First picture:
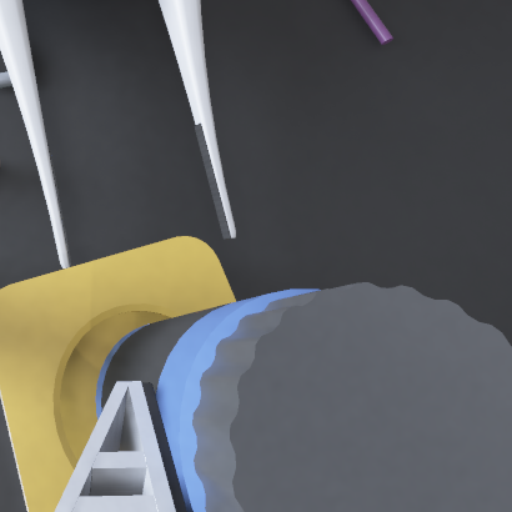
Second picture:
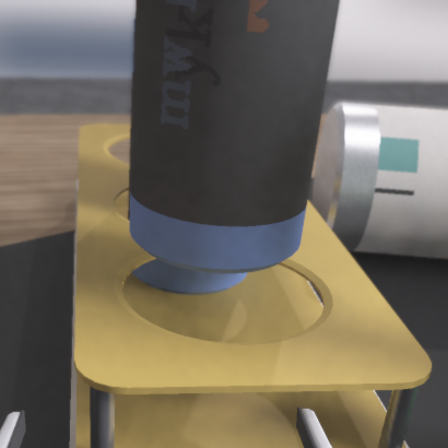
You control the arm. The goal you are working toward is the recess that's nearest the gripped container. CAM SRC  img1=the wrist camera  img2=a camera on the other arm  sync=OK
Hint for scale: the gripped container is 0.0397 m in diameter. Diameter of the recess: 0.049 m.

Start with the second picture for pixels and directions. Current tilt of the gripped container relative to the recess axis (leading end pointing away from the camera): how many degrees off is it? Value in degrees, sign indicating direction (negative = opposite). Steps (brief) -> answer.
If it were straight, the gripped container would be seen about 67° from end-on
It's seen about 67° from end-on
Its back end leans 67 - 67 = 0°
Answer: 0
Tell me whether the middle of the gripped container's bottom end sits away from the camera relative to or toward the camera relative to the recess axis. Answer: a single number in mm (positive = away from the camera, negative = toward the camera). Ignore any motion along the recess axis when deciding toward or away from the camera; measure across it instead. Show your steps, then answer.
The second picture: leading end at (214, 239), recess at (223, 287)
The first picture: leading end at (171, 404), recess at (147, 402)
Let g be the gap along the axis, d the offset away from the second picture's camera, and s the offset to the right in the second picture
s ≈ -3.3 mm
In the second picture it looks 10.8 mm out along the axis: 0.89 g + 0.45 d = 10.8
In the first picture it looks -1.5 mm across the axis (down is positive): 0.93 d + 0.36 s = -1.5
Solving: g = 12.3 mm, d = -0.3 mm
Answer: -0.3
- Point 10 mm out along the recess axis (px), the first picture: (157, 406)
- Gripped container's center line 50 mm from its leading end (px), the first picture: (254, 428)
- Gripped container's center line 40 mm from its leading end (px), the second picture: (231, 59)
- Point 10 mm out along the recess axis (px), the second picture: (227, 249)
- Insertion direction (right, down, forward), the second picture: [-0.06, 0.86, 0.51]
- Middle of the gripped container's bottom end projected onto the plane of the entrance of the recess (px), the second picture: (209, 286)
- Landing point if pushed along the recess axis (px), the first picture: (159, 400)
